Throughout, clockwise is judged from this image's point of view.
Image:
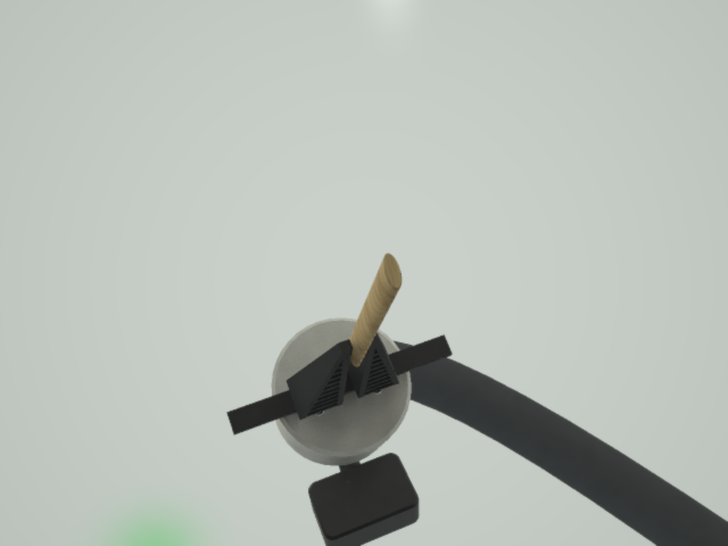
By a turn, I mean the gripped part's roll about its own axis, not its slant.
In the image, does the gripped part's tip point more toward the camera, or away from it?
Toward
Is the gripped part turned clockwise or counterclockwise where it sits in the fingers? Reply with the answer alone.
Clockwise
